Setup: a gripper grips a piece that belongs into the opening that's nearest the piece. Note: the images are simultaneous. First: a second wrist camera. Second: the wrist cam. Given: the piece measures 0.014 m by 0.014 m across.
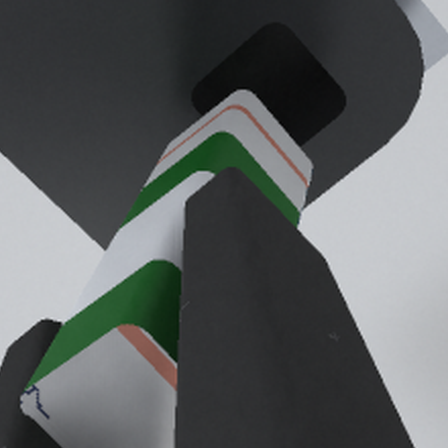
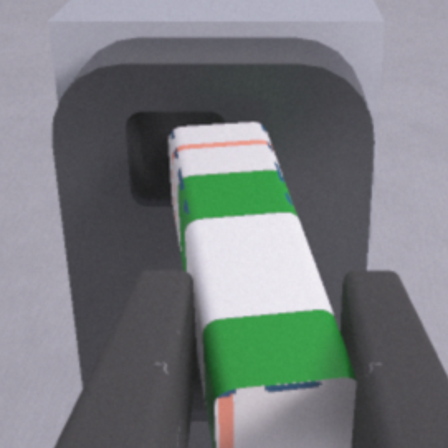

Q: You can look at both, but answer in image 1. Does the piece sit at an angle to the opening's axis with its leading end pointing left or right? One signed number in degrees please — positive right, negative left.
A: 13

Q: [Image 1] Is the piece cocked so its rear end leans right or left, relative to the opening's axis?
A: left

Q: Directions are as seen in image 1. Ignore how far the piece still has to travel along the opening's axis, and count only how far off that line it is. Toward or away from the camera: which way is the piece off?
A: Away from the camera

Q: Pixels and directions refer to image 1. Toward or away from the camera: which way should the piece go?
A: Toward the camera

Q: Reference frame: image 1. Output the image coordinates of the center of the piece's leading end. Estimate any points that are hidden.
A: (238, 160)

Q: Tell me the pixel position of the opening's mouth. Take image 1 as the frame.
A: (268, 99)

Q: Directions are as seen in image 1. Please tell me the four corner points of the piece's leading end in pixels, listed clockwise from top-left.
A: (160, 150), (245, 83), (319, 171), (232, 232)

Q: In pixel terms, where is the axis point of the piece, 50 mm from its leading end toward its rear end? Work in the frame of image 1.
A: (141, 391)

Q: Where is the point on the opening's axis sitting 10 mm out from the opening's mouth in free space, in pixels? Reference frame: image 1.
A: (276, 128)

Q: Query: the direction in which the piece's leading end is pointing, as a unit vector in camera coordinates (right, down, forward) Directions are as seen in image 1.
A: [0.22, -0.48, 0.85]

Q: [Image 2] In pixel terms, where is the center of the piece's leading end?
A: (218, 168)

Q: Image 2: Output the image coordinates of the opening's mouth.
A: (178, 160)

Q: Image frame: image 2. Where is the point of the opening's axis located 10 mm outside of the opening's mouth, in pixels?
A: (171, 184)

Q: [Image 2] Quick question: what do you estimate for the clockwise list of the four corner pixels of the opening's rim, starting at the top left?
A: (124, 111), (226, 111), (229, 206), (131, 206)

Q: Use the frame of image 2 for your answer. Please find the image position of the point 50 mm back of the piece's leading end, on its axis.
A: (279, 405)

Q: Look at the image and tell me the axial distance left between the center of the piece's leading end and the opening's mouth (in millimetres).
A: 6.9 mm

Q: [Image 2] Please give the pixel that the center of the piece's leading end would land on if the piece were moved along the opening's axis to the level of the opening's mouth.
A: (220, 152)

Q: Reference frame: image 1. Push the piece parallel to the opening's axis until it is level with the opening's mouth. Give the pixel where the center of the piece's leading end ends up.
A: (235, 139)

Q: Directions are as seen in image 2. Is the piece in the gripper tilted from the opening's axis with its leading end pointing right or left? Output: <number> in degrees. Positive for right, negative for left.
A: -11

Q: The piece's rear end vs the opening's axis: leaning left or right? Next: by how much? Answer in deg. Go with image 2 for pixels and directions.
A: right, 11 degrees
